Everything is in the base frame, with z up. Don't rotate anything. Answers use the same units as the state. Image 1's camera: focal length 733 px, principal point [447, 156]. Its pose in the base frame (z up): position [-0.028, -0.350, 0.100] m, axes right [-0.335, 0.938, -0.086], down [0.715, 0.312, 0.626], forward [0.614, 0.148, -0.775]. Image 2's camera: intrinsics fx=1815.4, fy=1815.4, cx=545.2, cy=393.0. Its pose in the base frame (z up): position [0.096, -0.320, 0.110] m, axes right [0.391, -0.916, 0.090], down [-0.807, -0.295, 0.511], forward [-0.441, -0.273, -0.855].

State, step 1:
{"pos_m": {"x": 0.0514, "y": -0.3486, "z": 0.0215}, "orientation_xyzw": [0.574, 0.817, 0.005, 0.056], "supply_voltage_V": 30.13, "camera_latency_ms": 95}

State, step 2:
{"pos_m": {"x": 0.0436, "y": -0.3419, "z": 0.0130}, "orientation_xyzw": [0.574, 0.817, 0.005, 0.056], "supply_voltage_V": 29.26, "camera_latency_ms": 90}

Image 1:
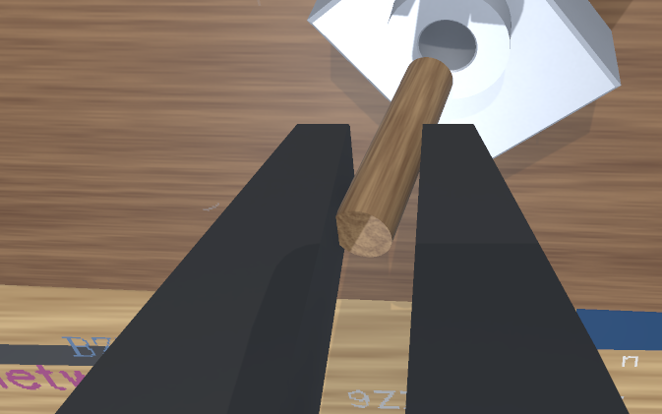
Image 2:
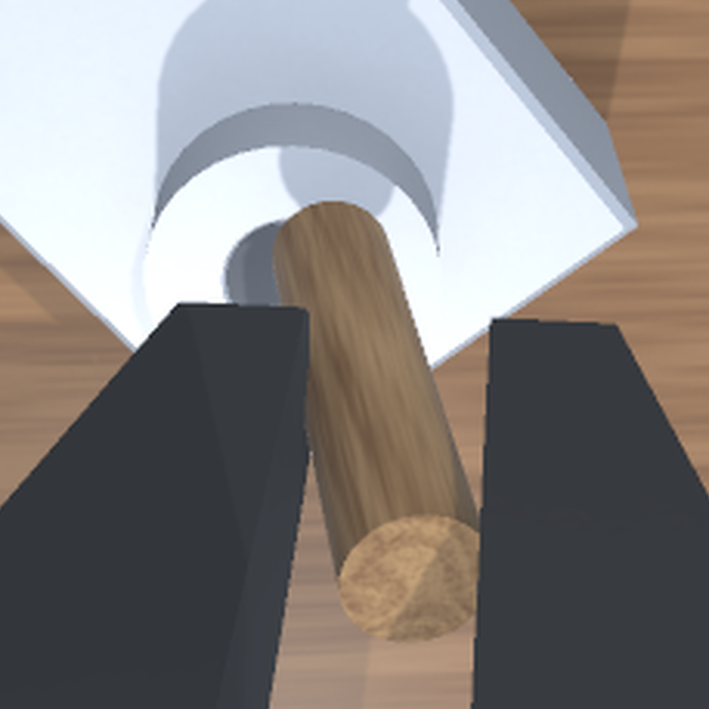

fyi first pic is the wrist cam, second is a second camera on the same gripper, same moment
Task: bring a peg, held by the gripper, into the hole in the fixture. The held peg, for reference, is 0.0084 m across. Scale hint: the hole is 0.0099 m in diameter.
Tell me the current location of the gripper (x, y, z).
{"x": 0.0436, "y": -0.3419, "z": 0.0130}

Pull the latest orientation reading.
[0.574, 0.817, 0.005, 0.056]

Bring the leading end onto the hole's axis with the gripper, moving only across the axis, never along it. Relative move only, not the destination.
{"x": -0.0049, "y": 0.0012, "z": 0.0000}

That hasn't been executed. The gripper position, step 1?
{"x": 0.0514, "y": -0.3486, "z": 0.0215}

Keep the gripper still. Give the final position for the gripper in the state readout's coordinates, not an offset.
{"x": 0.0436, "y": -0.3419, "z": 0.0130}
